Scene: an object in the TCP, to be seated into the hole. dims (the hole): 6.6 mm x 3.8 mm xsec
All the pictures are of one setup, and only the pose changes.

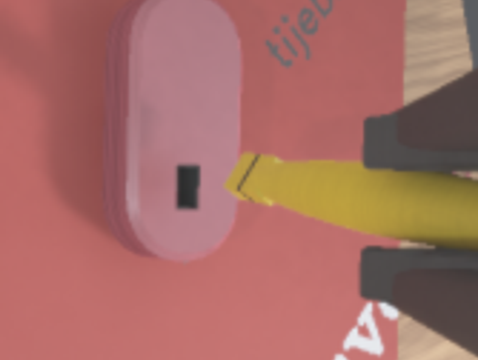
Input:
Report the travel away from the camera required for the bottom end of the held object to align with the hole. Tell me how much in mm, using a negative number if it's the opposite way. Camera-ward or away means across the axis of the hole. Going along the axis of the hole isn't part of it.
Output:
-3.6
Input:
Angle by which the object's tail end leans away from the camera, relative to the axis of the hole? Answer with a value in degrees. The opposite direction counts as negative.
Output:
-5
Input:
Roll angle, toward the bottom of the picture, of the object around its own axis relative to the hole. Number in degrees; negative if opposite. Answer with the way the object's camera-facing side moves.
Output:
-31

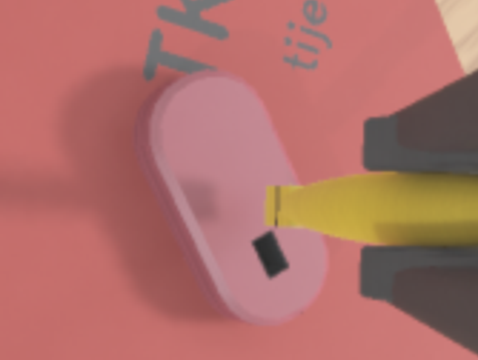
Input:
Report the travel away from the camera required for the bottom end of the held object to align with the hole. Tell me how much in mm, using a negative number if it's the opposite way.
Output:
2.3
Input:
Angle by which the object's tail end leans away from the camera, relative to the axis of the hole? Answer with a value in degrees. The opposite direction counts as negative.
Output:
-3
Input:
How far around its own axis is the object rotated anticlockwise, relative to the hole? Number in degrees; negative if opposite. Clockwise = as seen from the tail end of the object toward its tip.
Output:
-28

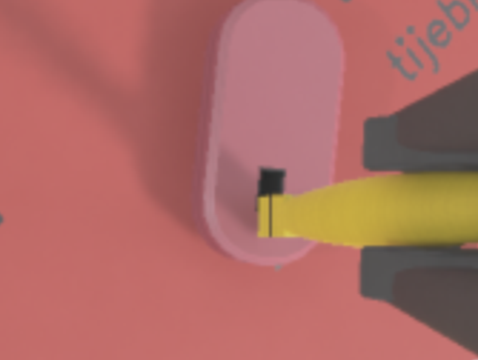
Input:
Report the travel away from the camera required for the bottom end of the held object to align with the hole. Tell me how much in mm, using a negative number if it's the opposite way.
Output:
0.6
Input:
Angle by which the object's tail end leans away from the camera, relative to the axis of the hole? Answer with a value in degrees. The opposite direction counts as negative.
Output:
6
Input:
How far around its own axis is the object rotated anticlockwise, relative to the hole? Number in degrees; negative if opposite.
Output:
5

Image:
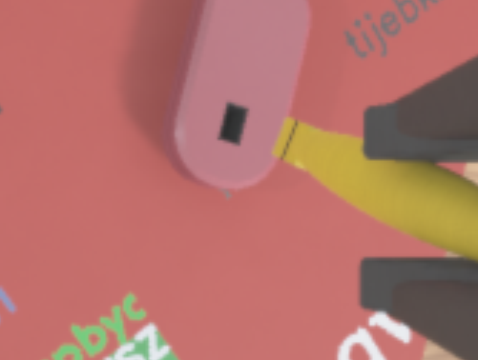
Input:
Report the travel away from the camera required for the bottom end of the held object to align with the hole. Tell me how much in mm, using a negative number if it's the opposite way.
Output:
3.3
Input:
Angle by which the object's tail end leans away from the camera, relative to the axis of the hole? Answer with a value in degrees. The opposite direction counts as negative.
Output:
-5
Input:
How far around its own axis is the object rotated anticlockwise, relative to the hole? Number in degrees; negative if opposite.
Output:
-3

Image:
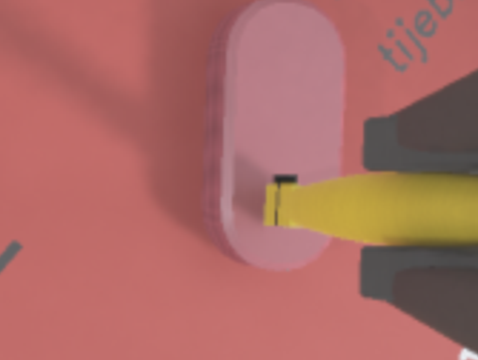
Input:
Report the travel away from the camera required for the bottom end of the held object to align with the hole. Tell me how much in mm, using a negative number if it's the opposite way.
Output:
1.8
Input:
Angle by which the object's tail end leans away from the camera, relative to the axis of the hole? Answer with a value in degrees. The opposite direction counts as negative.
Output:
-2
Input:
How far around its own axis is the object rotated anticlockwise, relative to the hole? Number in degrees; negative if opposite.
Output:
-3

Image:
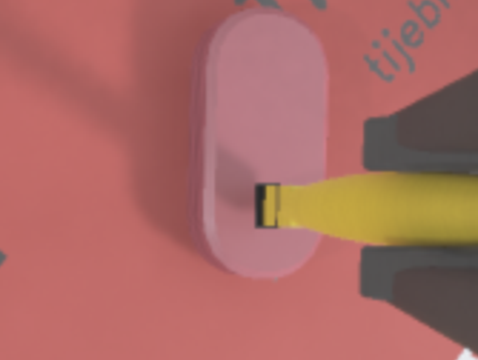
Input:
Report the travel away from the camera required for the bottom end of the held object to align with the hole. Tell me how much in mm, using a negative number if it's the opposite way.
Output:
0.0
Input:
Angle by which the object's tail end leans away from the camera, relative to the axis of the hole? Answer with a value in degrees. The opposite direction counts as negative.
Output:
0
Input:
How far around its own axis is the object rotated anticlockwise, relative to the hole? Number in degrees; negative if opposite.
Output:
0
